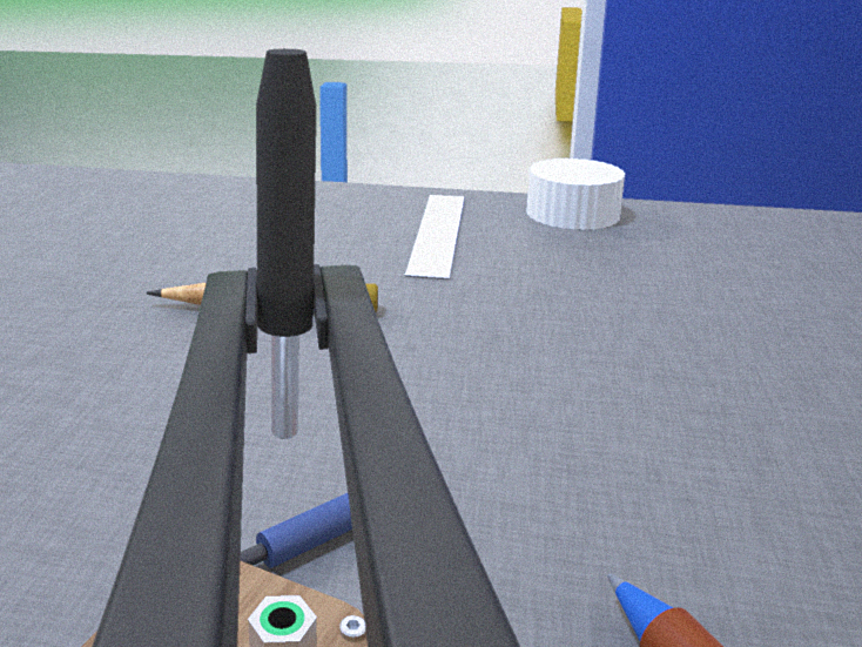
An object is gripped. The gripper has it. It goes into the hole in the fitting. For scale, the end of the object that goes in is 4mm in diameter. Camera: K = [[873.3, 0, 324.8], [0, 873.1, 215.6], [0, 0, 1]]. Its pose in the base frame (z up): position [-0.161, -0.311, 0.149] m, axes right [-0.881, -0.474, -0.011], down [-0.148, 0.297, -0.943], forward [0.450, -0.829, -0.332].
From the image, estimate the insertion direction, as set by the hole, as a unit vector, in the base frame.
[0.00, 0.00, -1.00]
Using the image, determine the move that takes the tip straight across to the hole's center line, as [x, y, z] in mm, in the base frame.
[1.2, 0.5, 0.0]
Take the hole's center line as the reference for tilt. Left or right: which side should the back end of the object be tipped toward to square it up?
Left
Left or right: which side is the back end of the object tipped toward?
Right
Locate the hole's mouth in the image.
(282, 618)
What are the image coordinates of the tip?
(284, 433)
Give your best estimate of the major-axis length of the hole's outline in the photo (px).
29
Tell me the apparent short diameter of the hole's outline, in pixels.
22
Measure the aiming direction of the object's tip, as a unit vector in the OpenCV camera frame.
[-0.02, 0.94, 0.33]
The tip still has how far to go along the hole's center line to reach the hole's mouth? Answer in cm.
3.45 cm
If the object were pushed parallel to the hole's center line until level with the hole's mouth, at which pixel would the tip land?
(290, 618)
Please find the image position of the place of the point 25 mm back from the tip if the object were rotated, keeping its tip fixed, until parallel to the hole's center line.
(279, 278)
